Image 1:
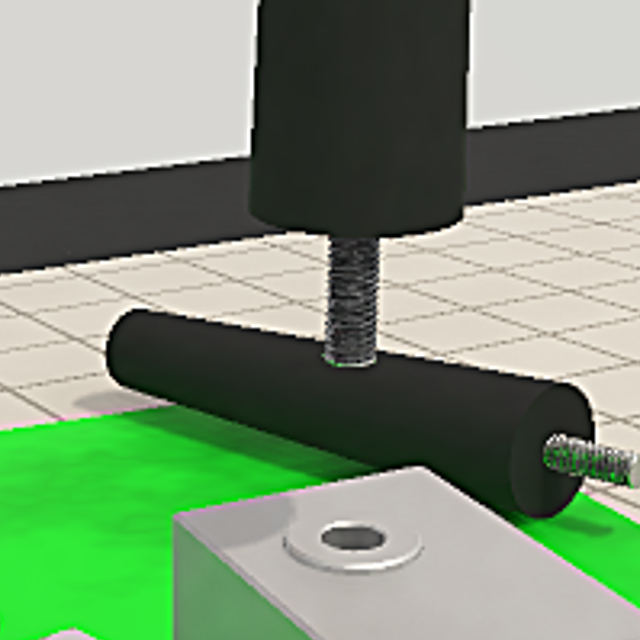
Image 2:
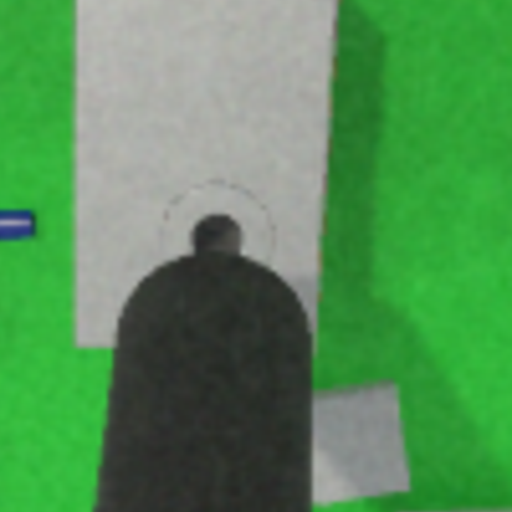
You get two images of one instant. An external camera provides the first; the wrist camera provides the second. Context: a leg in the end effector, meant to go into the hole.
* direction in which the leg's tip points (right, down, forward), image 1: [-0.01, 0.93, 0.36]
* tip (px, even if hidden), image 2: (216, 299)
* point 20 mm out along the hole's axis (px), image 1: (358, 373)
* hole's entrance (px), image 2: (217, 240)
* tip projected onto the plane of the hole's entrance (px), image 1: (344, 530)
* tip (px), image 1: (349, 359)
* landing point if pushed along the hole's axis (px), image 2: (218, 251)
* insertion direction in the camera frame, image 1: [-0.01, 0.93, 0.36]
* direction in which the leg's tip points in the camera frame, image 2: [0.01, -0.42, 0.91]
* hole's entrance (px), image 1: (352, 536)
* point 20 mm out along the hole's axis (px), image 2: (215, 284)
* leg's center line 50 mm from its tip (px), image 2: (206, 457)

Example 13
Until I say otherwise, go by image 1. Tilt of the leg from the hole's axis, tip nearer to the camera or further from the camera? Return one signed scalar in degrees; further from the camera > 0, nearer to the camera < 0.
-0.5
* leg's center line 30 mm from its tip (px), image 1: (360, 94)
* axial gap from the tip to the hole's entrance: 21 mm

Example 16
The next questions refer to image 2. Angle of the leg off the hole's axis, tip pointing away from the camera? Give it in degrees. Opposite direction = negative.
-0.2

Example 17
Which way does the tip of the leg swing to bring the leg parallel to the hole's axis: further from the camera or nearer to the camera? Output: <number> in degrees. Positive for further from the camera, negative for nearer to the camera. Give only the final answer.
0.2
